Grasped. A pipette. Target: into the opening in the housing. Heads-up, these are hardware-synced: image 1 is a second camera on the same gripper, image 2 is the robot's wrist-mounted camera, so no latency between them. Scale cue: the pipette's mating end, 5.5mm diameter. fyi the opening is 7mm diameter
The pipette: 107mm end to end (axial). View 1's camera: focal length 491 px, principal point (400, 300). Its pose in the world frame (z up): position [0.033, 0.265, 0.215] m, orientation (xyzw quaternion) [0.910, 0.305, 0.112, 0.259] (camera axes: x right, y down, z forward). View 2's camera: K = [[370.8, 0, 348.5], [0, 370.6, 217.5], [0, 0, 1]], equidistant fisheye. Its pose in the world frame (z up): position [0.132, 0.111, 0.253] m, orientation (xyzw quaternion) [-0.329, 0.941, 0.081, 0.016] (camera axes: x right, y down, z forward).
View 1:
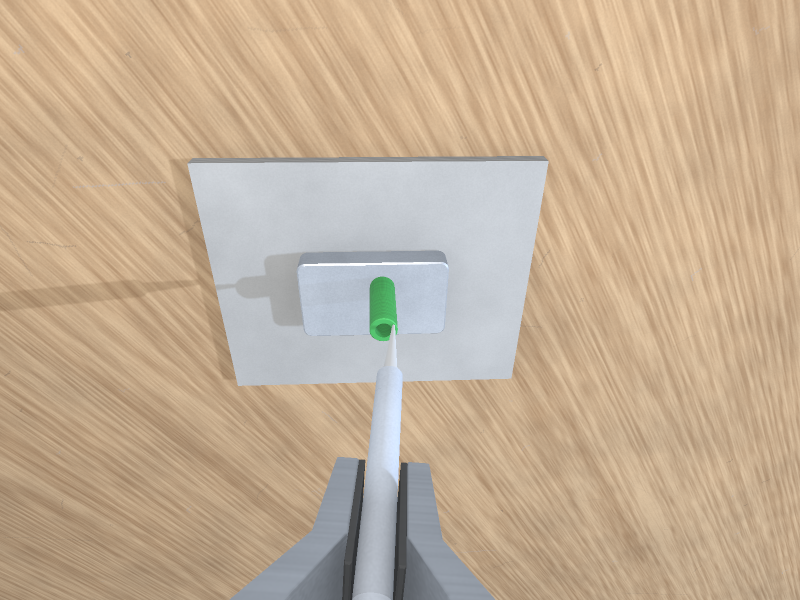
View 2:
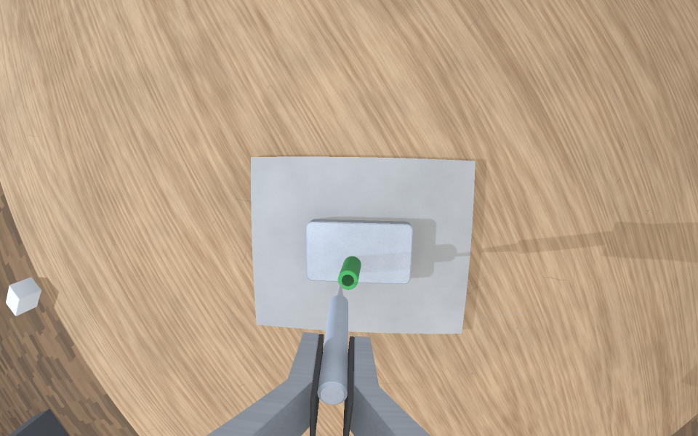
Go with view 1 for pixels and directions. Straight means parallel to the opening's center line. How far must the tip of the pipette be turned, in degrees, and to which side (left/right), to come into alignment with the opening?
4.6 degrees, left
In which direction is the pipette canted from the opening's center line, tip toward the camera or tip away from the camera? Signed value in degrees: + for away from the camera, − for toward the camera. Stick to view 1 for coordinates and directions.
0.3
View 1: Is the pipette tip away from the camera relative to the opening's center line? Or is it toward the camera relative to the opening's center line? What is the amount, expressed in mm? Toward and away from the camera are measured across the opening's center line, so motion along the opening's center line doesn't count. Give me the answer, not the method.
toward, 2.2 mm
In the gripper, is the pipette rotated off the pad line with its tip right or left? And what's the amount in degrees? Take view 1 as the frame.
0.0 degrees
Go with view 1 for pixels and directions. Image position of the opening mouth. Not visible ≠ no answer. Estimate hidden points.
(383, 330)
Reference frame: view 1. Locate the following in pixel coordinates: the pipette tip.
(393, 325)
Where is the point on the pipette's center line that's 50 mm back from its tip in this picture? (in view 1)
(386, 417)
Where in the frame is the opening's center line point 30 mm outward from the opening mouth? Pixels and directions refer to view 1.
(385, 380)
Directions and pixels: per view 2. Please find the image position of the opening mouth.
(347, 280)
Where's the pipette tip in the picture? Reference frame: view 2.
(340, 284)
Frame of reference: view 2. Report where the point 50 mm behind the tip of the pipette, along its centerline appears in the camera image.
(337, 320)
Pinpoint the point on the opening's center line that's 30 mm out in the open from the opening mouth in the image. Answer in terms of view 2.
(342, 299)
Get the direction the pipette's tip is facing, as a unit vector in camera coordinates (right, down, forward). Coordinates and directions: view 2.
[0.00, -0.15, 0.99]
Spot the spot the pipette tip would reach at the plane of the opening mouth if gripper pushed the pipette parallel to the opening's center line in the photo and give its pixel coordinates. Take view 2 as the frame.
(340, 284)
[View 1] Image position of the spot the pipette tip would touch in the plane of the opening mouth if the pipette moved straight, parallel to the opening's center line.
(393, 325)
